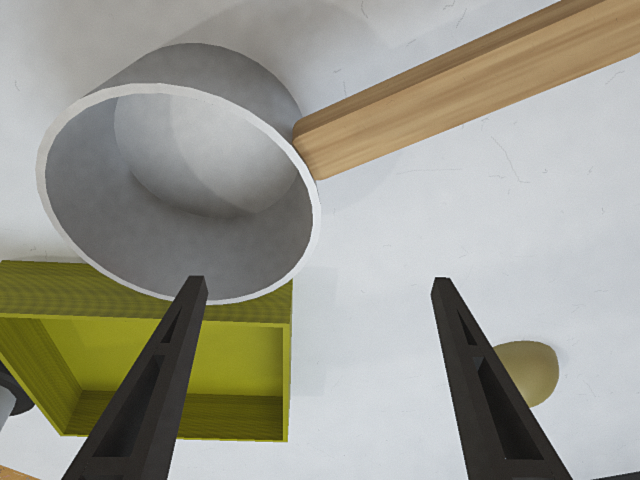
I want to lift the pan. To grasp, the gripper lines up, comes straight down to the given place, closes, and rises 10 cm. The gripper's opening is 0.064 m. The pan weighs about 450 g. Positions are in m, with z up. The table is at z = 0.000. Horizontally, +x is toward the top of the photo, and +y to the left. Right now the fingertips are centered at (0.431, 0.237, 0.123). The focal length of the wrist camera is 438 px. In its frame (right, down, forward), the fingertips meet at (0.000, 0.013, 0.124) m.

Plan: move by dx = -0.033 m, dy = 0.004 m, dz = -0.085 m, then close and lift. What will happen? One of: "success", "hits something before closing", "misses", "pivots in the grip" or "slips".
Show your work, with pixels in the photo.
Open fingertips: (245, 197) and (379, 198)
Their height above the table: 0.038 m
Way in: clear.
The fingers overlap it by 0.023 m from their tips.
Width at the pads: 0.006 m
Once gripped, the pads press on it about 5° from head-on.
Weight: about 450 g
Center of mass: (217, 163), 0.048 m horizontally from the middle of where it's gripped
The pads can hold that.
Answer: success

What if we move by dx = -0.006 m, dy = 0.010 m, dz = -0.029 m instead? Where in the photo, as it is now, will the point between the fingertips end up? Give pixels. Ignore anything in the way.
(291, 233)

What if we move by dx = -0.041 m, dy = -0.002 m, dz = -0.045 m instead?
(324, 270)

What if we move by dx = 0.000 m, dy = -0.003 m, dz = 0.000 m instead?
(331, 284)

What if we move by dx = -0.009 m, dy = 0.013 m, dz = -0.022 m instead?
(280, 252)

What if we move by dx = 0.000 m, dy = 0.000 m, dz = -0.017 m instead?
(319, 244)
